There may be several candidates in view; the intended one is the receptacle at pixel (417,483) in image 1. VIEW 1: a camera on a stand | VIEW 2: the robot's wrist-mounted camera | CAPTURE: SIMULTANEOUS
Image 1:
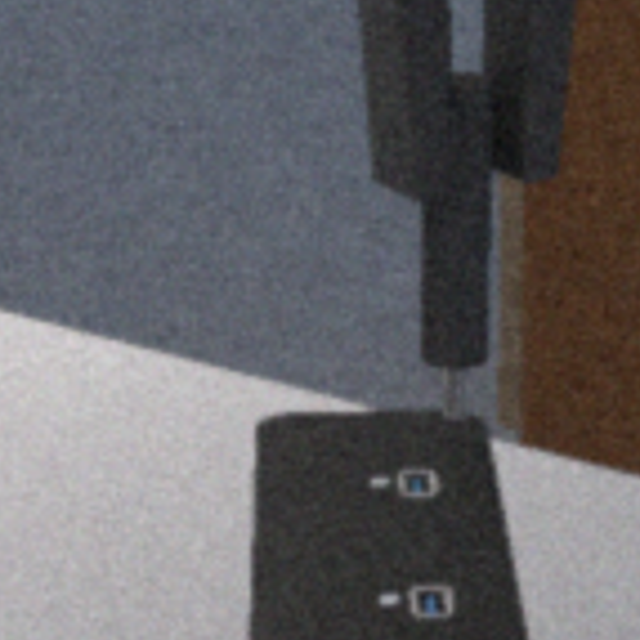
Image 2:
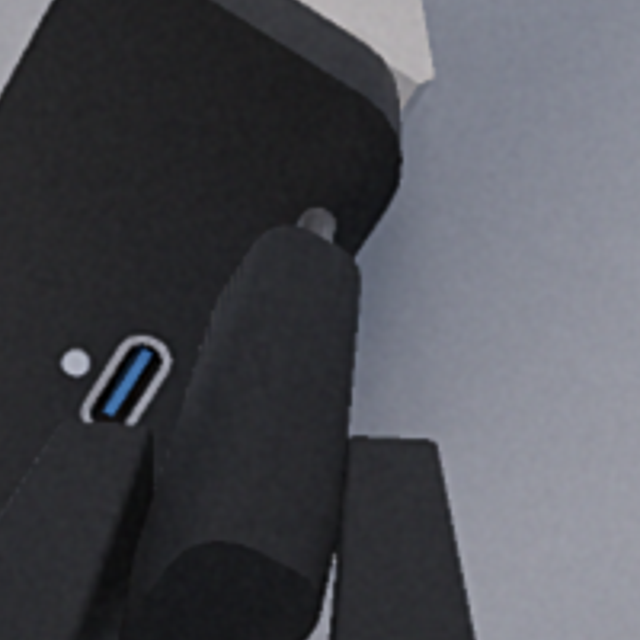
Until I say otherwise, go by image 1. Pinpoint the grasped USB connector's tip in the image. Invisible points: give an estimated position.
[453, 411]
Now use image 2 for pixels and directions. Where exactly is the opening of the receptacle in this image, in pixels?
[125, 387]
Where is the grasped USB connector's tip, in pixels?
[297, 251]
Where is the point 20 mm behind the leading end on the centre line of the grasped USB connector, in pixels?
[267, 394]
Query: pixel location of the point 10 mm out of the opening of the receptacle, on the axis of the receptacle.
[99, 453]
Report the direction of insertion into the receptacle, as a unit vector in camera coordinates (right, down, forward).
[-0.05, -0.38, 0.92]
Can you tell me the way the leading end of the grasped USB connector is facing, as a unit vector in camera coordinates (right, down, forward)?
[-0.02, -0.43, 0.90]
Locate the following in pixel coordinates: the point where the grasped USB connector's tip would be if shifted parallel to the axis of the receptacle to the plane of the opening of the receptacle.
[299, 236]
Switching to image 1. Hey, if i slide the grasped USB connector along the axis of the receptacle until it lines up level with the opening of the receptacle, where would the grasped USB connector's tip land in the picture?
[453, 437]
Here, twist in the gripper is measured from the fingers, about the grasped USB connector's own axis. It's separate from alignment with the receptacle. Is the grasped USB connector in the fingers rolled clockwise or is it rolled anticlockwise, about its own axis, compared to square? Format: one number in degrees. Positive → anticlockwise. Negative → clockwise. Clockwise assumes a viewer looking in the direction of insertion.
-30
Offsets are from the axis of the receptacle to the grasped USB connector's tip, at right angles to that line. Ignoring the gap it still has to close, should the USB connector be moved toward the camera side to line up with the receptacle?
Yes
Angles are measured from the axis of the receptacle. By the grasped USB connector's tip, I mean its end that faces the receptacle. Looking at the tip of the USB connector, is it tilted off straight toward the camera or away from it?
Away
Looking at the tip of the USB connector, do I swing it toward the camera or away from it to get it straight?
Toward
